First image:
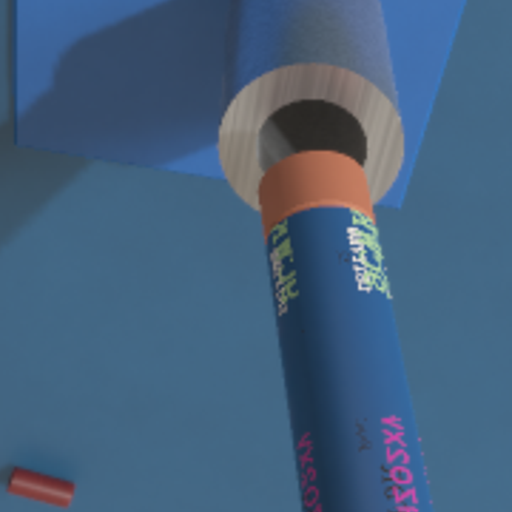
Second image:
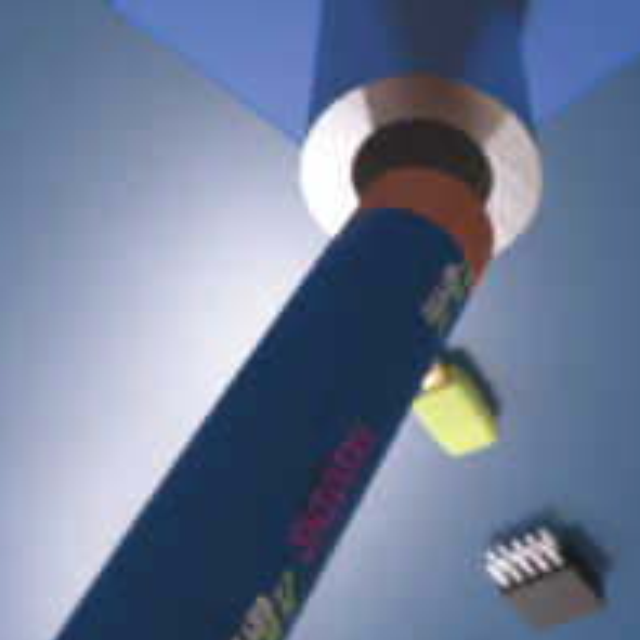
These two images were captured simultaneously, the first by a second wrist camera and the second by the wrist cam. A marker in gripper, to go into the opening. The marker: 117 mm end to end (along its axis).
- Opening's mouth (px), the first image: (311, 149)
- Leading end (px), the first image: (311, 183)
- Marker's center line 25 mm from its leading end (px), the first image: (334, 314)
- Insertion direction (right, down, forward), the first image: [-0.07, -0.72, 0.69]
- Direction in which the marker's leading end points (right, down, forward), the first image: [-0.16, -0.88, 0.45]
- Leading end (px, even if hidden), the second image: (428, 224)
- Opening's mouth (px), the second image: (421, 178)
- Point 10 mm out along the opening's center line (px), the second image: (421, 219)
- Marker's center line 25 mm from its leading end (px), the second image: (364, 328)
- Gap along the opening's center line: 11.0 mm
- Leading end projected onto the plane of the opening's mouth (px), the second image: (428, 179)
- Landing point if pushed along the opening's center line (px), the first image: (309, 145)
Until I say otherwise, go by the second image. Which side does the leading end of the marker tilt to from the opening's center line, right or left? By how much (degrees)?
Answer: 17° right
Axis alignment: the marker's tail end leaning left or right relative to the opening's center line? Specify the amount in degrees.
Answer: 17° left
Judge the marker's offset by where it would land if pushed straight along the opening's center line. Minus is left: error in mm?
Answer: 0.9 mm
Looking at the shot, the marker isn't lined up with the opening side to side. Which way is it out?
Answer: Right
